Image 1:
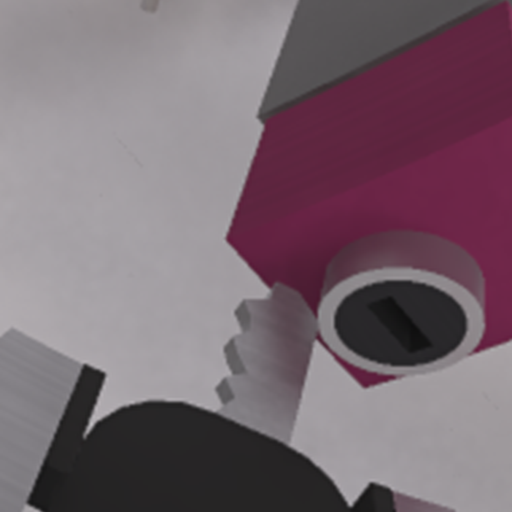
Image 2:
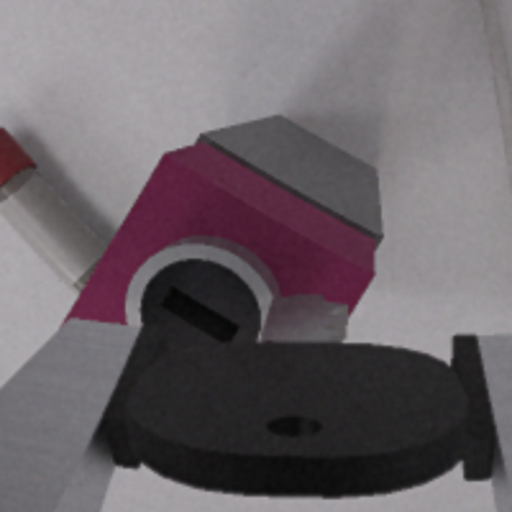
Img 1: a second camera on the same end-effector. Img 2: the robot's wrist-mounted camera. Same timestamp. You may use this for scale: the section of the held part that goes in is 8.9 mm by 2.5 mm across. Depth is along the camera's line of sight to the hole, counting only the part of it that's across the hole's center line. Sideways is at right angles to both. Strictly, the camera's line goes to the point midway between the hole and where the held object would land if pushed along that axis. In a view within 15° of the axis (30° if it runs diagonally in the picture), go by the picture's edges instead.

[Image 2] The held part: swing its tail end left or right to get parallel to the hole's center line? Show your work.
Tip at x=311, y=303
30 mm back along its center line: x=300, y=394
If it were straight, that would be at x=287, y=387
The difference has a component of 14.9 px right
At about 11.91 px/mm, that's 14.9 / 11.91 = 1.3 mm
Its tail end leans asin(1.3 / 30) = 2° that way, so its tip points left
=> left

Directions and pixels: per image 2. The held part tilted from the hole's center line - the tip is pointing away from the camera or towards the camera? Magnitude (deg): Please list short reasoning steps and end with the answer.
Tip at x=311, y=303
30 mm back along its center line: x=300, y=394
If it were straight, that would be at x=287, y=387
The difference has a component of 0.4 px away from the camera
At about 10.41 px/mm, that's 0.4 / 10.41 = 0.0 mm
Its tail end leans asin(0.0 / 30) = 0° that way
=> 0°

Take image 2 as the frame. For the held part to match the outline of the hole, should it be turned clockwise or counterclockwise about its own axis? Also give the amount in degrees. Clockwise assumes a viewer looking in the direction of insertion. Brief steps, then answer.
Across its tip, its midline runs from x=300, y=303 to x=323, y=303
Matched to the hole, that would run from x=301, y=298 to x=321, y=309
So it's rolled about 30° counterclockwise
=> 30° clockwise

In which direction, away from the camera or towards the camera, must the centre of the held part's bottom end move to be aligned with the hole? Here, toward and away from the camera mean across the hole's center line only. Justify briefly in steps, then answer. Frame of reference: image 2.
Image 2: tip at x=311, y=303, hole at x=199, y=316
Image 1: tip at x=282, y=292, hole at x=400, y=325
Let g be the gap along the axis, d the offset away from image 2's camera, and s the offset to the right in image 2
s ≈ 10.9 mm
In image 2 it looks -9.1 mm out along the axis: 0.33 g + 0.93 d - 0.15 s = -9.1
In image 1 it looks -2.5 mm out along the axis: 0.74 g - 0.39 d - 0.54 s = -2.5
Solving: g = 0.3 mm, d = -8.1 mm
=> away
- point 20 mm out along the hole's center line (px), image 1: x=385, y=472
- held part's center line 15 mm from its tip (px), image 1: x=252, y=394
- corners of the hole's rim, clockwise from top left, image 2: x=171, y=285, x=241, y=326, x=228, y=346, x=159, y=305
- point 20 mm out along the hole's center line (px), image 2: x=160, y=365
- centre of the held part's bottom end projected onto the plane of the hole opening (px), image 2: x=311, y=303
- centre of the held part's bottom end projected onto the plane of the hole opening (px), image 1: x=283, y=291

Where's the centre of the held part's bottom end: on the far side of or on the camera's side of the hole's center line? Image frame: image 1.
camera's side

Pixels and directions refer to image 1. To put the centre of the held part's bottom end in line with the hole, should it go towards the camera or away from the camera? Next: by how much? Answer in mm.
2.8 mm away
